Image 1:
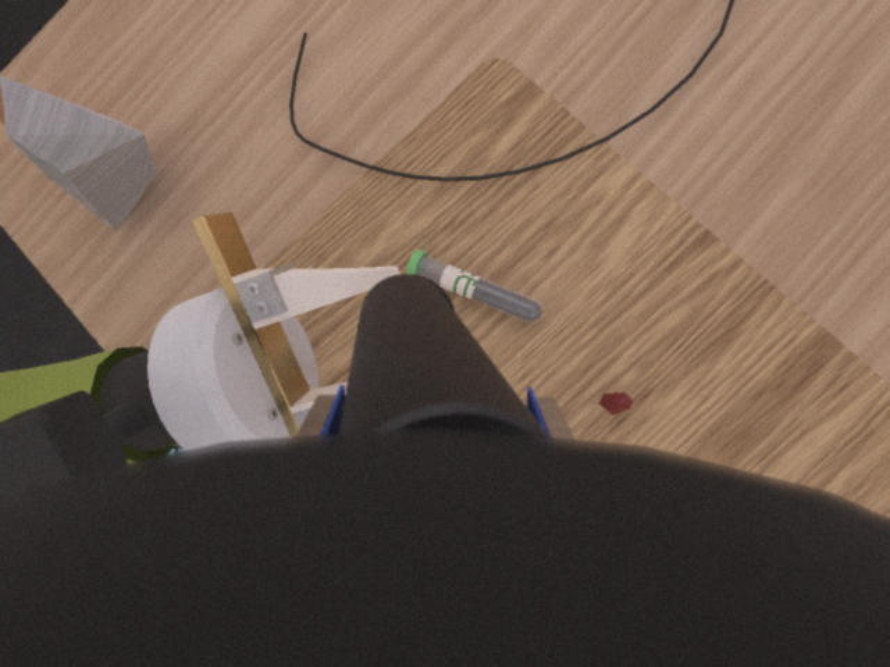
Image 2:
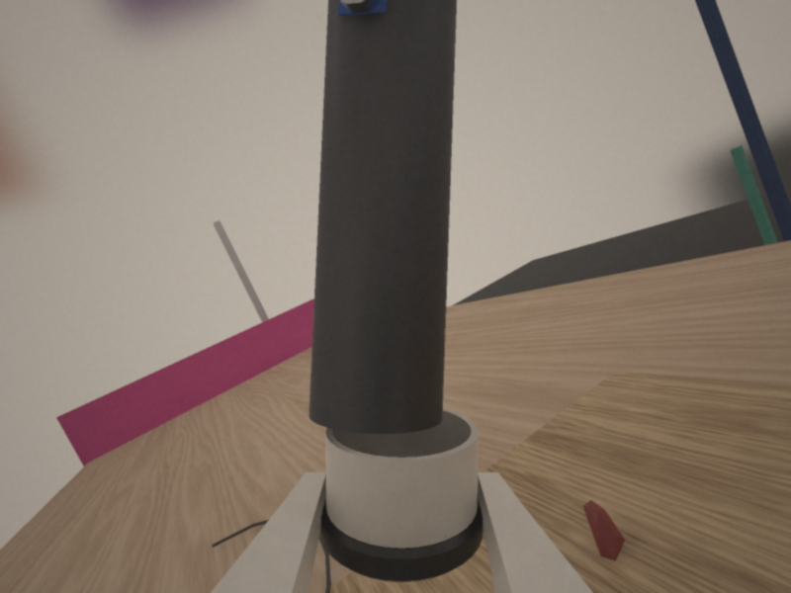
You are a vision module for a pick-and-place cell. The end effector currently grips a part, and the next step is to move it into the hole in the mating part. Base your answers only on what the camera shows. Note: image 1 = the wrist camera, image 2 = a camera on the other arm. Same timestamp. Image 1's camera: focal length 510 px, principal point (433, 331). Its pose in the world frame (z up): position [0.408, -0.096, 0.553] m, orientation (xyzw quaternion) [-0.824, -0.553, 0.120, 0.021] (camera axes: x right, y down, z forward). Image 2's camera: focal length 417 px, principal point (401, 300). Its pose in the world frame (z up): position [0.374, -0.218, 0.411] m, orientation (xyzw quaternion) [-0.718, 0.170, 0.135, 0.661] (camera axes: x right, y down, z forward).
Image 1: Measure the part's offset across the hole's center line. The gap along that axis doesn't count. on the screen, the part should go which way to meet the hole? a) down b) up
a

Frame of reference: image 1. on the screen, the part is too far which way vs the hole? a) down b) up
b

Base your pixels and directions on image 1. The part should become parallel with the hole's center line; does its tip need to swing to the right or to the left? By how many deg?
right, 6.4°

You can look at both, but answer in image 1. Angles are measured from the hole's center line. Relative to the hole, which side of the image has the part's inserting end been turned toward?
Left
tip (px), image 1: (404, 317)
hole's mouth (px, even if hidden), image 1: (405, 333)
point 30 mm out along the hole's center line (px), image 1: (399, 356)
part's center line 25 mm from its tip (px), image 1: (408, 334)
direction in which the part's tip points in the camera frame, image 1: [-0.10, -0.23, 0.97]
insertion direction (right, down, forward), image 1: [0.01, -0.23, 0.97]
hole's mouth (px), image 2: (401, 427)
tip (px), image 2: (376, 415)
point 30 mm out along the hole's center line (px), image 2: (401, 297)
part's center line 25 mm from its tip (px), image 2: (380, 309)
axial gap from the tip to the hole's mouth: 2.2 mm
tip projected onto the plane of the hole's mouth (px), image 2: (376, 424)
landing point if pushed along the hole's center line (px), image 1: (404, 316)

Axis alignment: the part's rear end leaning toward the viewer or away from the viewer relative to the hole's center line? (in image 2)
away

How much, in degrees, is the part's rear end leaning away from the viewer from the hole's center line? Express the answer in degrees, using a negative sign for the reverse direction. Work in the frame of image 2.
6.0
